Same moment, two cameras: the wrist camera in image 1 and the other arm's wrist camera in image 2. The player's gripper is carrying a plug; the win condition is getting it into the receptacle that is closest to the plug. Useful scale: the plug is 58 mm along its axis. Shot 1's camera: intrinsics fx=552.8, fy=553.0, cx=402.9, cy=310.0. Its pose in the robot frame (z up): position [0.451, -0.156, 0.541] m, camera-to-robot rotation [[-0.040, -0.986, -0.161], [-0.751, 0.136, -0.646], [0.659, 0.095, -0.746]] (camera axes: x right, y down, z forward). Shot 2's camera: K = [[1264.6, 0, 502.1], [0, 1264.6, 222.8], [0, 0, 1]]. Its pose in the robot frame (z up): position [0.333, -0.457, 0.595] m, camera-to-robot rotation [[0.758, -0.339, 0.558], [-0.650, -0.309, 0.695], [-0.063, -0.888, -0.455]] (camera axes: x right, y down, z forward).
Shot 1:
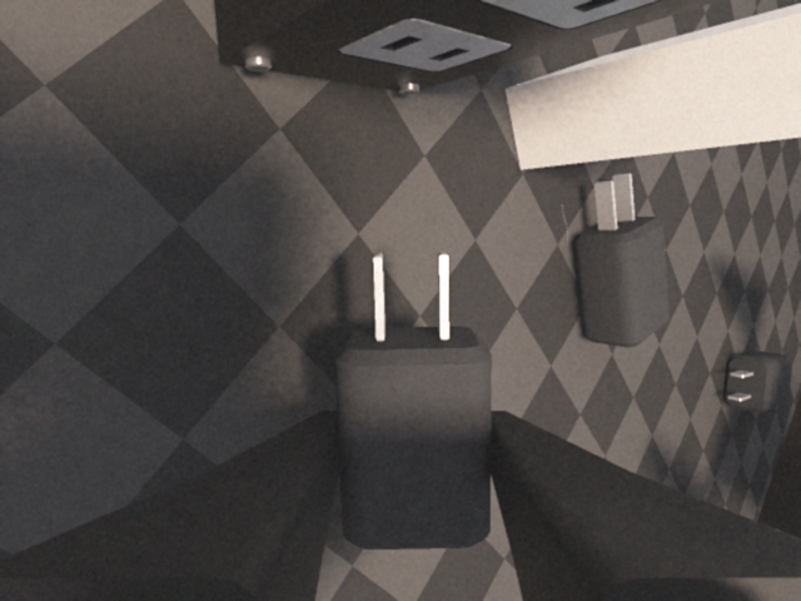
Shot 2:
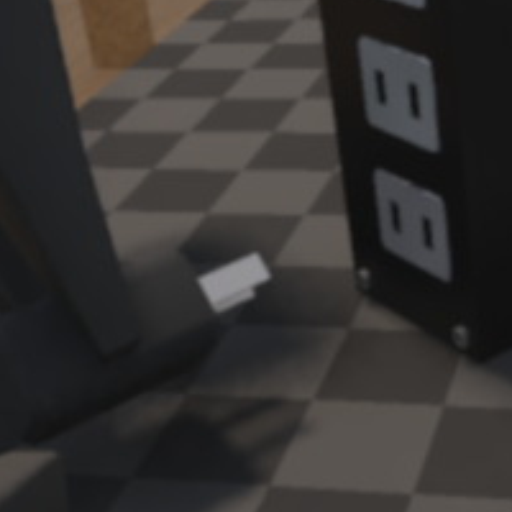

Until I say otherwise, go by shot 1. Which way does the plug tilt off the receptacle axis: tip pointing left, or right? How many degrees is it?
right, 1 degree

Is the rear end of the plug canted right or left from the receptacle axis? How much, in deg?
left, 1 degree

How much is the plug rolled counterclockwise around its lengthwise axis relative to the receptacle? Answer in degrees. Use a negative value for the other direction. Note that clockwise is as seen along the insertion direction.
41

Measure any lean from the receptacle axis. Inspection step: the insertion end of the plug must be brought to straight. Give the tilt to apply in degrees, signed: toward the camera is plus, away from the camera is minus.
-2°

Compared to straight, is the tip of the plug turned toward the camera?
Yes

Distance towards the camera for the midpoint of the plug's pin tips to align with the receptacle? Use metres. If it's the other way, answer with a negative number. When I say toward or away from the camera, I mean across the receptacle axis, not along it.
-0.0044

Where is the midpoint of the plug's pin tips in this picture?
(410, 253)

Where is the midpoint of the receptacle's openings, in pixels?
(425, 49)

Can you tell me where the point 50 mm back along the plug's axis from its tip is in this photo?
(415, 487)

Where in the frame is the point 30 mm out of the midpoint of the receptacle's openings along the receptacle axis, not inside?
(430, 207)

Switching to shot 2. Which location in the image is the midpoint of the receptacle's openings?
(411, 225)

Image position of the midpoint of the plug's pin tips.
(255, 274)

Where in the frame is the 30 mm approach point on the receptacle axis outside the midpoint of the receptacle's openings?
(304, 270)

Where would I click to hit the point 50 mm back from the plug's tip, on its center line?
(43, 371)

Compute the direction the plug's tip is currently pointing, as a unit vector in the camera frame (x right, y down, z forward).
[0.75, -0.37, 0.55]

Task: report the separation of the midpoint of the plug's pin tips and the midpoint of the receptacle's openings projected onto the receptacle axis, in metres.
0.0389 m

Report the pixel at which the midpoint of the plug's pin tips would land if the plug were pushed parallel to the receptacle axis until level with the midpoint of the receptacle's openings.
(395, 216)

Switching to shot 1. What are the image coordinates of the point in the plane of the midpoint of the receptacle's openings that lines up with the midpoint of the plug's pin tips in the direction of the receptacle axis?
(402, 43)
